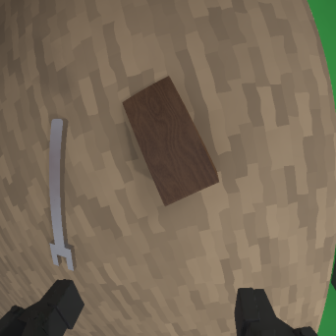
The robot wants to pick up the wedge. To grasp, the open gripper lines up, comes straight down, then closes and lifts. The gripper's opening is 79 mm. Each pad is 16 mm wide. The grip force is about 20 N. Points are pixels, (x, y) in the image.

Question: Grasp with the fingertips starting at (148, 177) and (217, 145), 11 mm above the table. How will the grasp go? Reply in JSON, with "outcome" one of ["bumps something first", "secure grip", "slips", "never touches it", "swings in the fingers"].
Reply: {"outcome": "secure grip"}
